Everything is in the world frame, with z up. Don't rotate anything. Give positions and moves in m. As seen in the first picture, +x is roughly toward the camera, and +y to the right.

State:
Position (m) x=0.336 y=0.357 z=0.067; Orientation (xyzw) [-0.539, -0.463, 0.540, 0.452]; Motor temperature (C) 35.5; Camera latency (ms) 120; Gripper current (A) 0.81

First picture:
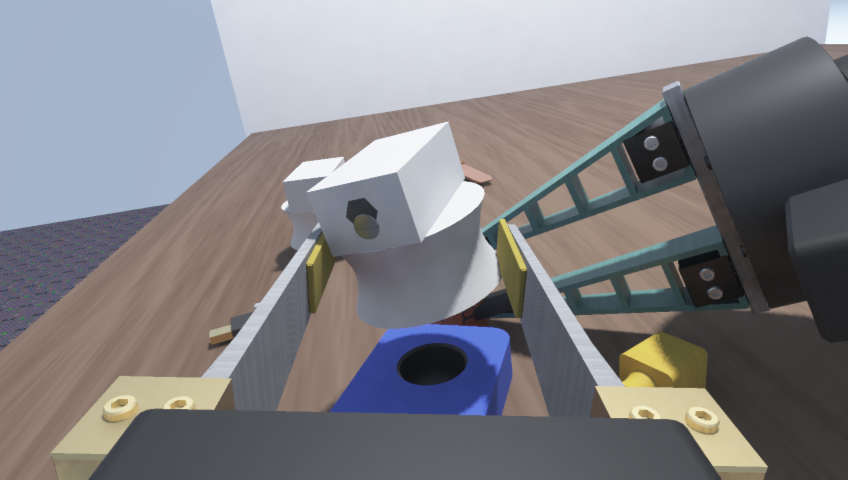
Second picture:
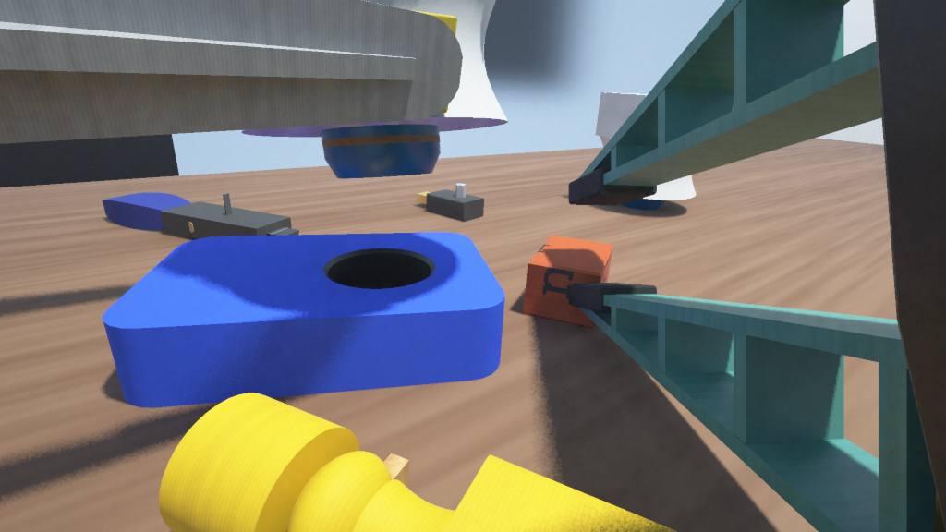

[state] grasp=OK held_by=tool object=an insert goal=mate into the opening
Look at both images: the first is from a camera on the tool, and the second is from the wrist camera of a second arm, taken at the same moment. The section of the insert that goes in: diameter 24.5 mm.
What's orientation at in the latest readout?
[-0.539, -0.463, 0.540, 0.452]

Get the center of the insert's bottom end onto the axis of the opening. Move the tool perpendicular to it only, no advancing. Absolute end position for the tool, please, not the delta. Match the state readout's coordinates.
x=0.336 y=0.352 z=0.067

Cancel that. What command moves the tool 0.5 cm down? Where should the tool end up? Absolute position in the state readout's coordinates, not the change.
x=0.336 y=0.357 z=0.062
